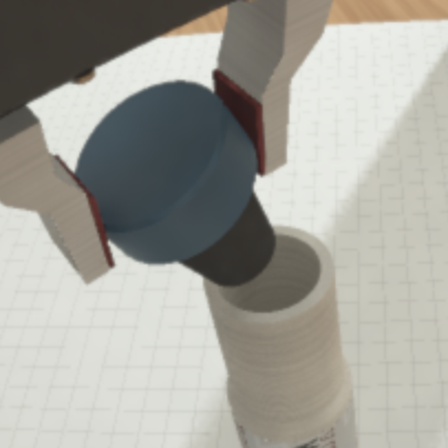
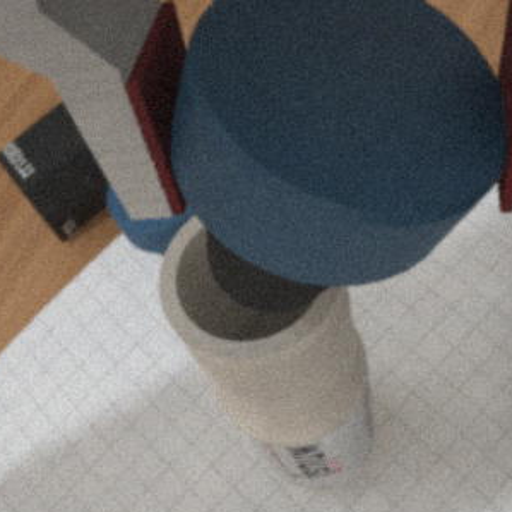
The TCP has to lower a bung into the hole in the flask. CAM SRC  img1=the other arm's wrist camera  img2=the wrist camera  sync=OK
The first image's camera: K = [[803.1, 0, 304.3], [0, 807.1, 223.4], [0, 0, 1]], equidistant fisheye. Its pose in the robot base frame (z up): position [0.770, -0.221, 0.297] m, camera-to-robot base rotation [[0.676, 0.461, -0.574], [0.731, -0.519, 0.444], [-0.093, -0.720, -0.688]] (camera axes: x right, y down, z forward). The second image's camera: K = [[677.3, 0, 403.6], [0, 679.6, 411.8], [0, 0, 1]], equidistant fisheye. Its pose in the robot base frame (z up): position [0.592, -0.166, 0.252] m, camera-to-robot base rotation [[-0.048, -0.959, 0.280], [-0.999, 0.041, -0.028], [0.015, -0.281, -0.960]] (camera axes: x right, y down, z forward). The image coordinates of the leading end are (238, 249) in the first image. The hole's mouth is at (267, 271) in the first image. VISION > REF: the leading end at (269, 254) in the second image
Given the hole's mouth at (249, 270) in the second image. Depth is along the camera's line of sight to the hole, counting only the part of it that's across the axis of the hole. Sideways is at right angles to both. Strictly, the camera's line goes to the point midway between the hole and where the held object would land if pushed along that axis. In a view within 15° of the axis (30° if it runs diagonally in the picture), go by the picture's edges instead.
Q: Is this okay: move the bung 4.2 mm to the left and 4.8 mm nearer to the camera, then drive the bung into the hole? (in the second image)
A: No. That move goes the wrong way. Swing the bung's top 20° to the left and 9° further from the camera, pivoting on its leading end. Move the bung 4.2 mm to the left and 4.8 mm further from the camera. Then guide it straight in.
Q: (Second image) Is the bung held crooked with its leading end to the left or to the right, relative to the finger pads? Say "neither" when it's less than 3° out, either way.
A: left
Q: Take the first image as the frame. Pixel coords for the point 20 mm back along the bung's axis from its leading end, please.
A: (199, 209)
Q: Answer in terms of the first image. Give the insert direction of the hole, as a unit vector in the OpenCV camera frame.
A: [0.09, 0.72, 0.69]
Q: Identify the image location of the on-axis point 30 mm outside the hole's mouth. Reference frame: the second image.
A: (210, 170)
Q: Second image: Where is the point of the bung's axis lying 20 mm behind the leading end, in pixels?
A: (301, 189)
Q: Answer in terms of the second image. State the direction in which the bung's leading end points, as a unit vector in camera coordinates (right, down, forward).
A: [-0.39, 0.25, 0.89]
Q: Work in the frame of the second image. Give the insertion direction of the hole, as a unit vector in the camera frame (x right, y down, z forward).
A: [-0.02, 0.28, 0.96]
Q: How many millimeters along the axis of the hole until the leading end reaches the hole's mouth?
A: 10.2 mm
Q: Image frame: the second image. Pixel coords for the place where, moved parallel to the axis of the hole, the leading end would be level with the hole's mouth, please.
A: (279, 283)
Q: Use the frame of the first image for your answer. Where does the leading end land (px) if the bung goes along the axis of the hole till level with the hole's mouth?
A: (244, 277)
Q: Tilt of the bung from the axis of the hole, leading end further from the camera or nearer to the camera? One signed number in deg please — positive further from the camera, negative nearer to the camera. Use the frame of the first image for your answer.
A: 11
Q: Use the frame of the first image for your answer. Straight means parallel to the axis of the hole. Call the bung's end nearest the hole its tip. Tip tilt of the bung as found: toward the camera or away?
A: As found, the tip is tilted 11° away from the camera.
